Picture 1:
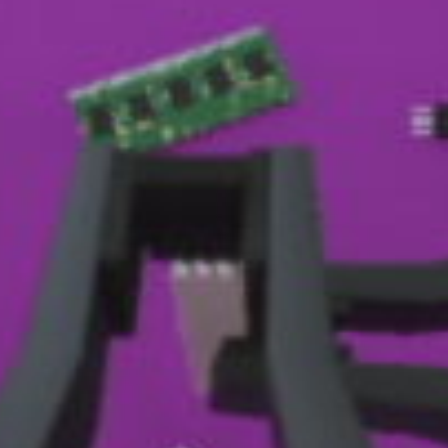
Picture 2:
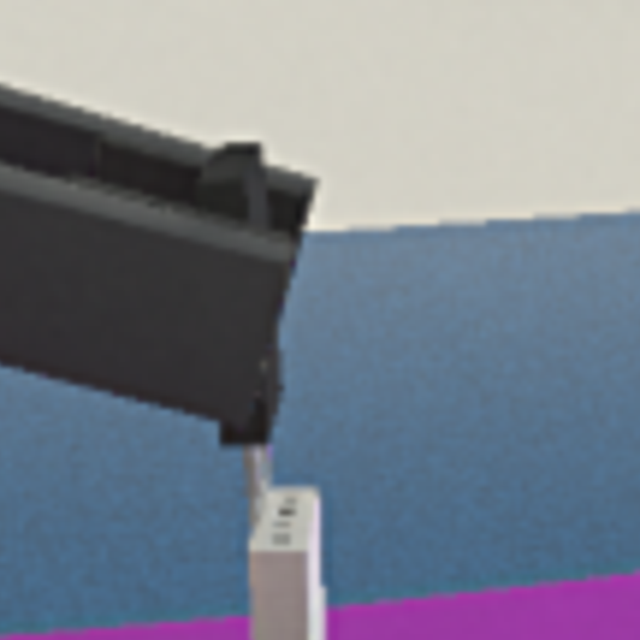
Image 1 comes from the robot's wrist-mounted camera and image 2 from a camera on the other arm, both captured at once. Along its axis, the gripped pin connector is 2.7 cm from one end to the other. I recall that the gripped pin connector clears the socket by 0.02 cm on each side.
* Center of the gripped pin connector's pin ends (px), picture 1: (204,271)
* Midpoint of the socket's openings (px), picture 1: (218,259)
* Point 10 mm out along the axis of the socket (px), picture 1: (212,220)
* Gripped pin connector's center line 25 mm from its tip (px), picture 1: (189,176)
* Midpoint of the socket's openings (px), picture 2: (284,518)
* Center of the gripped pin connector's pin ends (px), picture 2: (261,502)
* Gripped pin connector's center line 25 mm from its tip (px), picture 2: (232,181)
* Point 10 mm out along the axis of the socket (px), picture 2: (279,392)
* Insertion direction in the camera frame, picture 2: [0.01, 0.97, 0.23]
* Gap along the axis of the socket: 0.6 mm
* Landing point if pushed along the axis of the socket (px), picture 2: (261,509)
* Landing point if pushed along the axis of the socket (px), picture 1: (204,273)
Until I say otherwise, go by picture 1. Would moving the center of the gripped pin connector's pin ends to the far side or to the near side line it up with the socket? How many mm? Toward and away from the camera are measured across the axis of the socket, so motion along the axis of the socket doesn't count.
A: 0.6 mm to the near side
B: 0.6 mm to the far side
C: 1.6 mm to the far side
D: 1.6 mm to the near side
C
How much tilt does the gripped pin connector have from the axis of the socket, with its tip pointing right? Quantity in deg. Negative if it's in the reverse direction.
-1
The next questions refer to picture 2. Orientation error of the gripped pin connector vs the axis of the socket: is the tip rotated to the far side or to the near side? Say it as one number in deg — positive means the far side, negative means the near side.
+1
